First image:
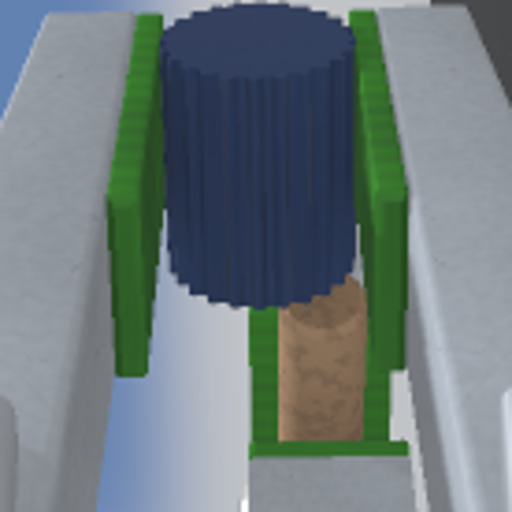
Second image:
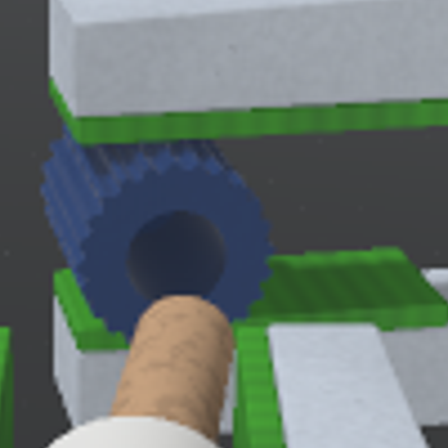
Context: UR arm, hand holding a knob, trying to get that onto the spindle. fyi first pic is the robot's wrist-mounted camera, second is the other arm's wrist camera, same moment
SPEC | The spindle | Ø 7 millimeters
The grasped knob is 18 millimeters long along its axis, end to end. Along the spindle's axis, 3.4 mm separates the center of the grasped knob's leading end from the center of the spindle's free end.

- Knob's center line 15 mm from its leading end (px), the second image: (137, 192)
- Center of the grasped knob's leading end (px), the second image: (176, 259)
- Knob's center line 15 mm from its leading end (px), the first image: (258, 77)
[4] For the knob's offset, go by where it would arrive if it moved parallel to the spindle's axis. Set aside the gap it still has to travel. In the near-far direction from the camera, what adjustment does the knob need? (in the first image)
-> Move it nearer the camera.
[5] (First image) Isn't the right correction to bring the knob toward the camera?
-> Yes
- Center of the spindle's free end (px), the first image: (322, 298)
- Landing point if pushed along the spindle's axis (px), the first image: (262, 288)
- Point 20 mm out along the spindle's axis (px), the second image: (209, 242)
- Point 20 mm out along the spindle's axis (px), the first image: (325, 105)
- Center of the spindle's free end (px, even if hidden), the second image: (185, 339)
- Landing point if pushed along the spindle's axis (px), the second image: (171, 276)
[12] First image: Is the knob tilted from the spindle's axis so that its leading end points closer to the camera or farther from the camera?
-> Closer
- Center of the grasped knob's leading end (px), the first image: (261, 258)
